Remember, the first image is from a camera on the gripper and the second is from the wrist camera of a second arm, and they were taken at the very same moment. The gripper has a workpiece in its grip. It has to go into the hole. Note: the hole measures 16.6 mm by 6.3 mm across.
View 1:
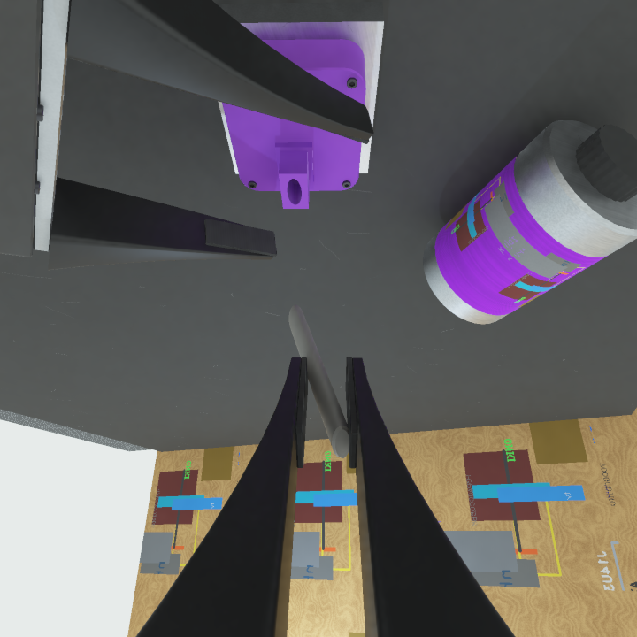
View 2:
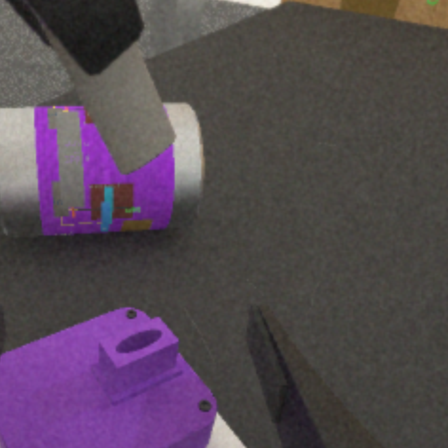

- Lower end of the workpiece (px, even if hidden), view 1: (296,320)
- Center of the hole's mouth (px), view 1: (294,192)
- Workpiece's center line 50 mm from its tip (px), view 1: (335,425)
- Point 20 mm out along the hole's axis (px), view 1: (292,229)
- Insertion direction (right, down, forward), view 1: [0.01, -0.90, 0.44]
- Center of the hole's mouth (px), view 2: (139,341)
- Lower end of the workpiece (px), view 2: (149,157)
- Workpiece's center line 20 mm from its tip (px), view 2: (111,78)
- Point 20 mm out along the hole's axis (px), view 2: (142,294)
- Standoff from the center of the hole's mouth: 61.7 mm
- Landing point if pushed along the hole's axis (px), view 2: (137,333)
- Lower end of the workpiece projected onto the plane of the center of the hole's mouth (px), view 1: (300,193)
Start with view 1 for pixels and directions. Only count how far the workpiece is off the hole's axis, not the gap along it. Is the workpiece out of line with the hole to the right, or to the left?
right
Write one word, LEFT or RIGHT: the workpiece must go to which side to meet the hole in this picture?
LEFT
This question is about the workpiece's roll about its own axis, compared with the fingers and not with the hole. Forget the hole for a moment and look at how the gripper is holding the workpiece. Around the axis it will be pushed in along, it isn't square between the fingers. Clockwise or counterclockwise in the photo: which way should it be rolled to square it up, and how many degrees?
clockwise, 3 degrees
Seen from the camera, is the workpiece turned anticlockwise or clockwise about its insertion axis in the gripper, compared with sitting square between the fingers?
Anticlockwise
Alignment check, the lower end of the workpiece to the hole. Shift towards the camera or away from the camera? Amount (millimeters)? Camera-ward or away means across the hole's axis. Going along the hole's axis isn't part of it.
Towards, 0.8 mm
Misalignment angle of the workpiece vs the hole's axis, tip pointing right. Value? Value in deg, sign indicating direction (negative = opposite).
-15
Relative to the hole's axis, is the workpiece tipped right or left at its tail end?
Right
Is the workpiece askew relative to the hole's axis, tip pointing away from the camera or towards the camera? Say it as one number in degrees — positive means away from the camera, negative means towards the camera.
+24
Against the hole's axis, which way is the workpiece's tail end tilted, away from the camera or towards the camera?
Towards
